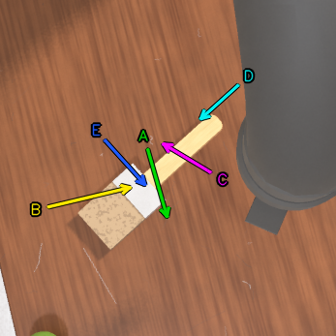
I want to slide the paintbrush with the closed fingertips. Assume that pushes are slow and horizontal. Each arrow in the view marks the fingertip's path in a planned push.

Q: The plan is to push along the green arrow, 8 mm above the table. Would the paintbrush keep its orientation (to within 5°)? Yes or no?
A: No
